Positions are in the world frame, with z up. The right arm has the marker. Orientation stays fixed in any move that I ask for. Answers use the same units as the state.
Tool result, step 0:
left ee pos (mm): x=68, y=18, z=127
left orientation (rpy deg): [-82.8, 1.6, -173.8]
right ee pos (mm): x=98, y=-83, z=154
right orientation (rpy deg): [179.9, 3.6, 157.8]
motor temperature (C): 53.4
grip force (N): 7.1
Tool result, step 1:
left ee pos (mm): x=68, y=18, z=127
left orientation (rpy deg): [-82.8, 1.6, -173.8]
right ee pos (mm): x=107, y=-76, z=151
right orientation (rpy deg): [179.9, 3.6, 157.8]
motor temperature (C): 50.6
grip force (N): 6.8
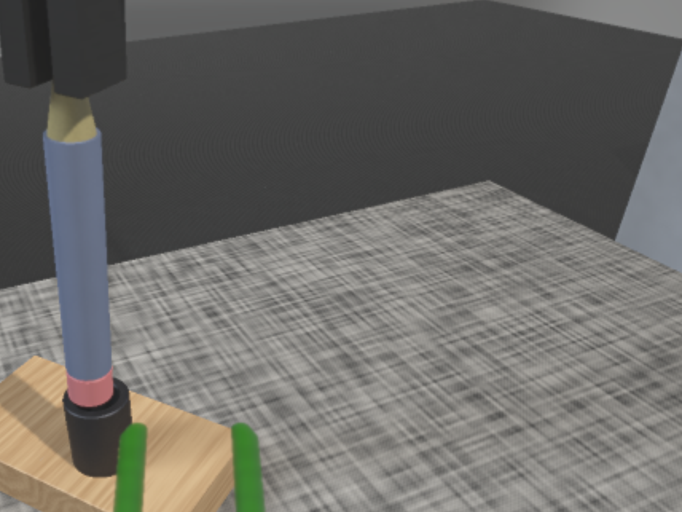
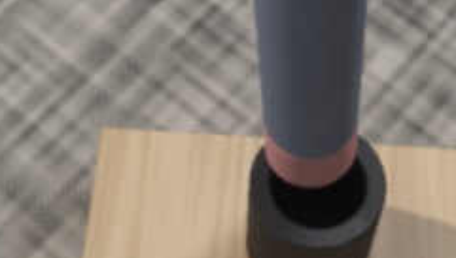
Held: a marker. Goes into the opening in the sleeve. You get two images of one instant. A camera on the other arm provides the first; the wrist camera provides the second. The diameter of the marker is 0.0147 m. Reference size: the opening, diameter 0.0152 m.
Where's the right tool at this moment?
x=107, y=-76, z=151
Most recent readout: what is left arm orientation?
[-82.8, 1.6, -173.8]
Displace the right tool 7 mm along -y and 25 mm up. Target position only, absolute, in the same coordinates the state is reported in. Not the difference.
x=107, y=-83, z=176
